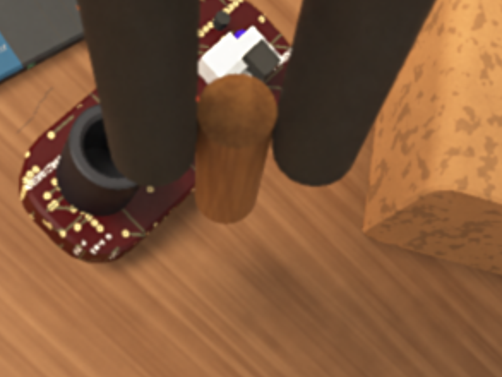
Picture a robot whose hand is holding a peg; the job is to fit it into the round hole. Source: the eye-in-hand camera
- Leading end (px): (225, 194)
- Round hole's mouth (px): (114, 144)
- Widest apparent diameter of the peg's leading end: 62 px
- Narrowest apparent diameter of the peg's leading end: 59 px
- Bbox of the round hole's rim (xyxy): [84, 115, 144, 174]
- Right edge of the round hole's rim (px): (144, 148)
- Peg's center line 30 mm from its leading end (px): (235, 120)
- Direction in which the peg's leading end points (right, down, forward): [0.00, 0.15, 0.99]
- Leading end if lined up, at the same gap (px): (127, 122)
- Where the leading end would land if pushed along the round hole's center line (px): (207, 212)
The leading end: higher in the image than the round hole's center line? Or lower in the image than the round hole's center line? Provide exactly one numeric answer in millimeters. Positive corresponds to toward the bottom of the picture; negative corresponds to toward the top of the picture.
11
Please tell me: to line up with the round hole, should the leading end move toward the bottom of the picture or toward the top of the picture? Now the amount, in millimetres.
Up, 11 mm
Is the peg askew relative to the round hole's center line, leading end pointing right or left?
Right
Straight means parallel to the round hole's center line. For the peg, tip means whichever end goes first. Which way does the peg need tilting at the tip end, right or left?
Left
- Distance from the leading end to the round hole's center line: 20 mm
